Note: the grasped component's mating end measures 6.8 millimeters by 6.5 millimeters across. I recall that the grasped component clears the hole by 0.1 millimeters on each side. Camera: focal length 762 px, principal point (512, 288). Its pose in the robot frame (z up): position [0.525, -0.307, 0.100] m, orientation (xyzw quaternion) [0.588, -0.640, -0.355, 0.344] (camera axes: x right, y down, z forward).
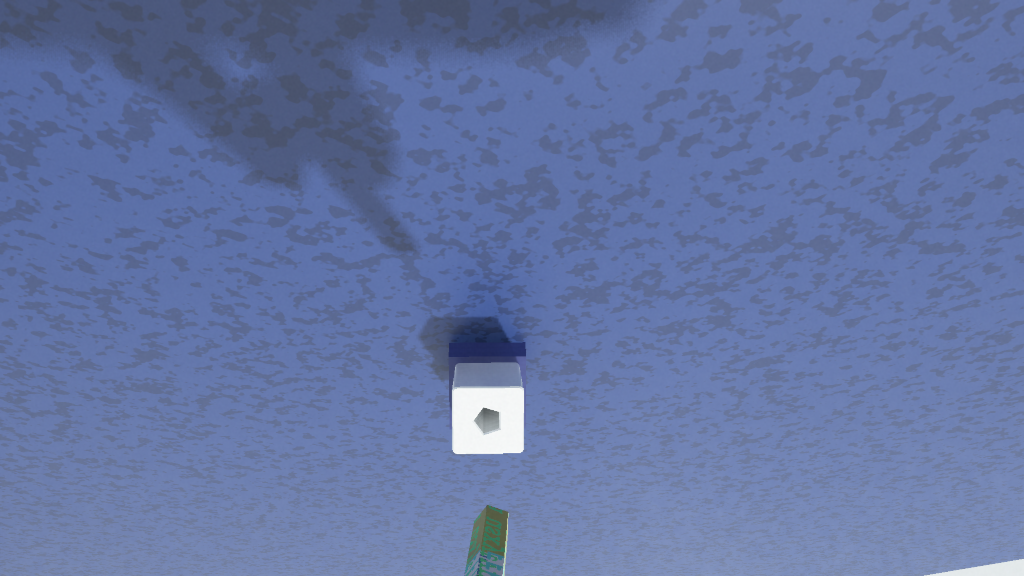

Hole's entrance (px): (488, 420)
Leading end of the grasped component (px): (492, 521)
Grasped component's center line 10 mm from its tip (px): (489, 547)
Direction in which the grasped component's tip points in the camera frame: [0.04, -0.16, 0.99]
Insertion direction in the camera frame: [-0.04, -0.16, 0.99]
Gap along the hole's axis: 0.0533 m
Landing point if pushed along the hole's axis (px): (490, 425)
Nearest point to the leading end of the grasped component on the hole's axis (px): (489, 514)
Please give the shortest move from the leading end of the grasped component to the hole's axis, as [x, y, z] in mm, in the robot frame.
[1.0, 0.6, -1.1]
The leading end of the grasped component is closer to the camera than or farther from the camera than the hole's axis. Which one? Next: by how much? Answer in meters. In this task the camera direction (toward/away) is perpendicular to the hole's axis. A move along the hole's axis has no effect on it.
0.0014 m farther
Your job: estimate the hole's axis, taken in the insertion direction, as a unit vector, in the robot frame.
[-0.76, 0.08, -0.65]
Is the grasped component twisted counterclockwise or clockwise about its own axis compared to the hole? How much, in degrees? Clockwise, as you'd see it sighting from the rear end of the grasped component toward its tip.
1° clockwise
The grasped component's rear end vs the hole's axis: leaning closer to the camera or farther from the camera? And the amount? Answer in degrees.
0°
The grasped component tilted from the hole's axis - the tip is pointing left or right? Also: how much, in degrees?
4° right
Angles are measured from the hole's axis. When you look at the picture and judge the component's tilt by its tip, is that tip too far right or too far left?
The tip is too far right.
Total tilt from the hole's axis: 4°
